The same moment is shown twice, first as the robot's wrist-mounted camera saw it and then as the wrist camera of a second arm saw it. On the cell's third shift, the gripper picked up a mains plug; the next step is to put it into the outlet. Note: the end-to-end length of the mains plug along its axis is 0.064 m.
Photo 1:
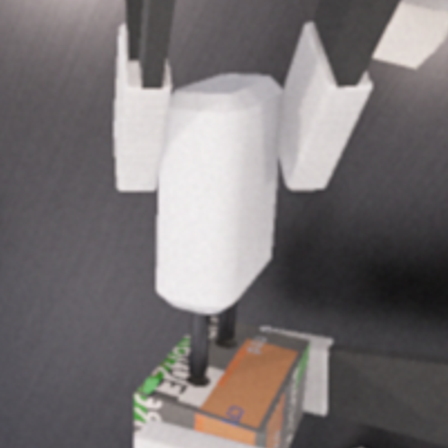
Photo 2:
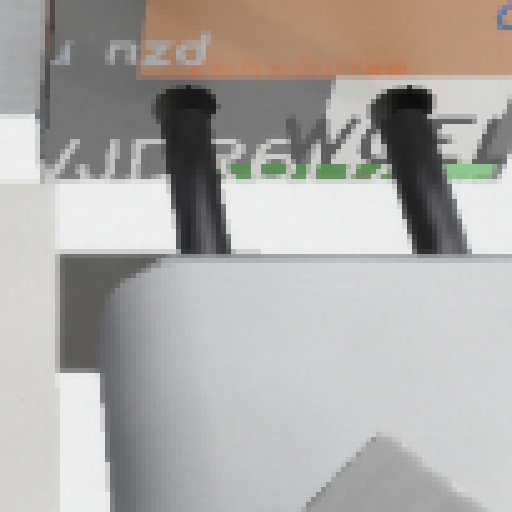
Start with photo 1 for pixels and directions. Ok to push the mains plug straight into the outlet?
Yes. It's lined up and straight, so push it straight in.
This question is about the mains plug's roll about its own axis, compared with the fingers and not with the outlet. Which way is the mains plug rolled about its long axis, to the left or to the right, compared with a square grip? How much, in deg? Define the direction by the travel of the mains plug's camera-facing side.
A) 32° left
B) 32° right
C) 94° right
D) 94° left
A
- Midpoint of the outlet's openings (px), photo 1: (212,360)
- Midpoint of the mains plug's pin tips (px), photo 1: (212,355)
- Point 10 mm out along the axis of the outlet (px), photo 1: (215,323)
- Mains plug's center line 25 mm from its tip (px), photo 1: (217,257)
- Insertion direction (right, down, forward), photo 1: [0.01, 0.95, 0.31]
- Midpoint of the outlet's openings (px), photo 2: (292,108)
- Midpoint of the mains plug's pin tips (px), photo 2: (294,122)
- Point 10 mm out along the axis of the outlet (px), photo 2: (312,195)
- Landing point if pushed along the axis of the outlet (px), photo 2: (291,110)
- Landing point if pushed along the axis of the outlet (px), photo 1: (212,360)
